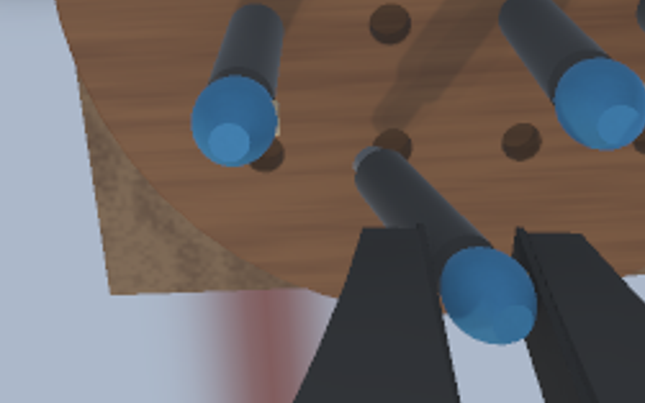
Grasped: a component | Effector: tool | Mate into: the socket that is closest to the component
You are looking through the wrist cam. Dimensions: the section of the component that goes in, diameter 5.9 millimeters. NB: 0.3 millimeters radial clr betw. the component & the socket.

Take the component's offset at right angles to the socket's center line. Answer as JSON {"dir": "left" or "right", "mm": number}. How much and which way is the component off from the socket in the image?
{"dir": "left", "mm": 4}

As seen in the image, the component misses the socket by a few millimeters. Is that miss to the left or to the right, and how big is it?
To the left, 4 mm

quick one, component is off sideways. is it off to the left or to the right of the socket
to the left

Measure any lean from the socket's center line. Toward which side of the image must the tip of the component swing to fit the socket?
Right

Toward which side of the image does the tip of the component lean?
Left

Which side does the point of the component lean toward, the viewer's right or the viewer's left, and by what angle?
The viewer's left, 13°
